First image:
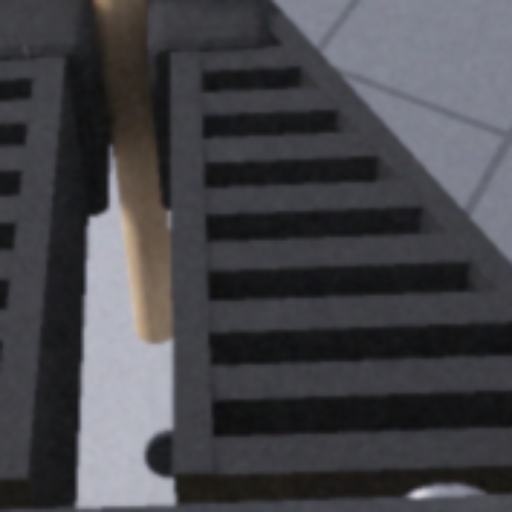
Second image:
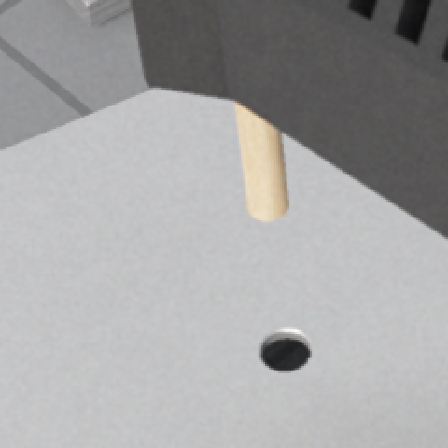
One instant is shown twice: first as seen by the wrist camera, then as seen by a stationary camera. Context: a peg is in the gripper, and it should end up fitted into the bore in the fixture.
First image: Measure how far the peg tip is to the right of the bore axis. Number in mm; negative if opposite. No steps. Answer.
0
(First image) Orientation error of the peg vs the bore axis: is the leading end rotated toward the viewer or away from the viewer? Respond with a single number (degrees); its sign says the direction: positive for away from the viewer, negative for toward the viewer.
0
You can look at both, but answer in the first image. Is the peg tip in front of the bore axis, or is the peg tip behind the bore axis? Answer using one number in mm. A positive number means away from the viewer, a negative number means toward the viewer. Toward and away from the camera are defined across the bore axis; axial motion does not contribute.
0
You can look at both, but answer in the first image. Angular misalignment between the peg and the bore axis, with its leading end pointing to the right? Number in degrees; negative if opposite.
-1
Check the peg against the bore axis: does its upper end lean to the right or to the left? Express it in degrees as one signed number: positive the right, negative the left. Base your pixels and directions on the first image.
1
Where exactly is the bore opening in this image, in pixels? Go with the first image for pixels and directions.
(170, 453)
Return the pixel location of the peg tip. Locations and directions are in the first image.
(156, 328)
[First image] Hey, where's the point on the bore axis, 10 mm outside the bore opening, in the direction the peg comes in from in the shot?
(164, 407)
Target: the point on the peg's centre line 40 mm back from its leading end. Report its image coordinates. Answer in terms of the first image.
(126, 47)
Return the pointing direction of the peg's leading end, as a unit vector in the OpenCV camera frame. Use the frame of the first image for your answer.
[0.05, 0.74, 0.67]
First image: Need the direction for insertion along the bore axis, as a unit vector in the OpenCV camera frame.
[0.06, 0.73, 0.68]
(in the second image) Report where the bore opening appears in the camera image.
(285, 350)
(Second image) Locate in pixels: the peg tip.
(268, 208)
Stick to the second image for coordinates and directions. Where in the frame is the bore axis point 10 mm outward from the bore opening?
(280, 296)
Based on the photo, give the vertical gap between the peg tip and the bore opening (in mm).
25 mm
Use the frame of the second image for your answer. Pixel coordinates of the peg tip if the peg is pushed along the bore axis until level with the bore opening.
(283, 348)
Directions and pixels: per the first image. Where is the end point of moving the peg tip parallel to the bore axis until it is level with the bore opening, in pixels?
(172, 450)
